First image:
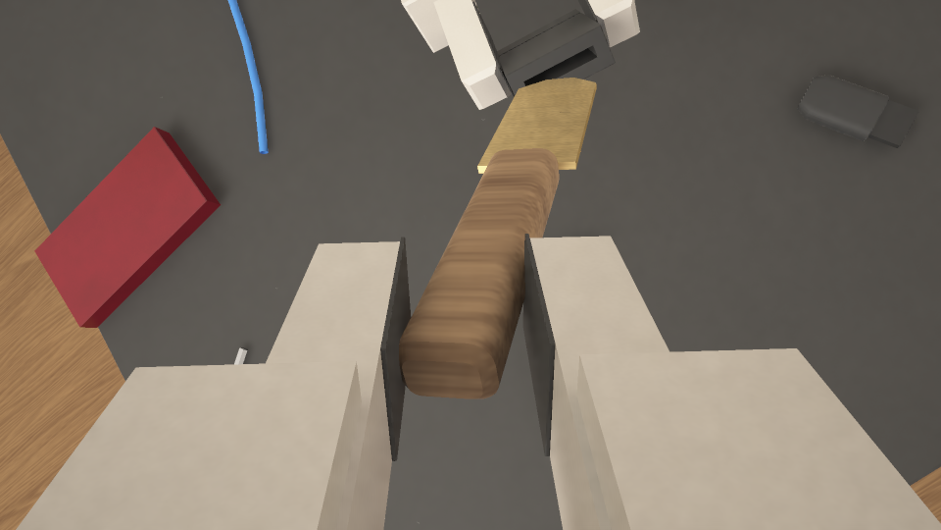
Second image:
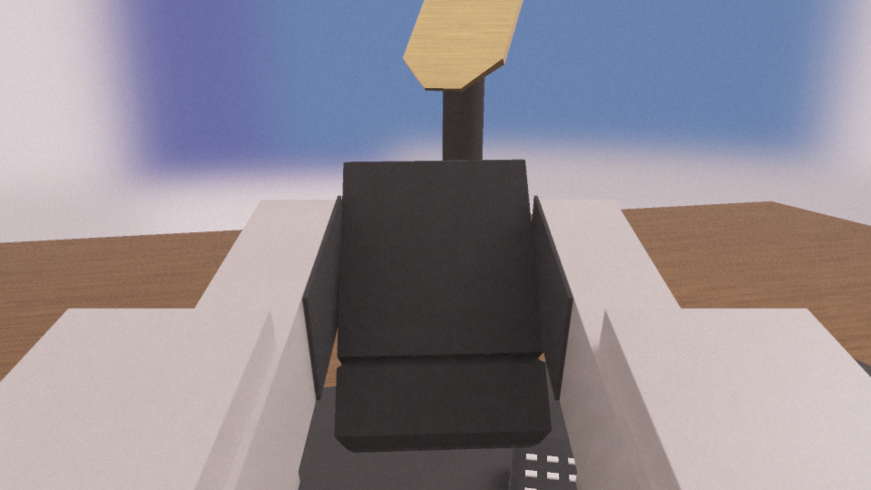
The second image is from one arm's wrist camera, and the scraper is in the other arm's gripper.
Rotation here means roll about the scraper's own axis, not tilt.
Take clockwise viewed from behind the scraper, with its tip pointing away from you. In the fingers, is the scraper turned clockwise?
No

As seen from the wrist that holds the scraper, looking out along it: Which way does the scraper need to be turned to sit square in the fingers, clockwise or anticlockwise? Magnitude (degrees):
9° clockwise

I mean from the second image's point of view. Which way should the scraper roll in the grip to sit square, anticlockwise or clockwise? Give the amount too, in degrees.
9° anticlockwise

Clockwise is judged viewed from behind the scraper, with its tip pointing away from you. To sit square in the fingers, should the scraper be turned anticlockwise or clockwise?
Clockwise
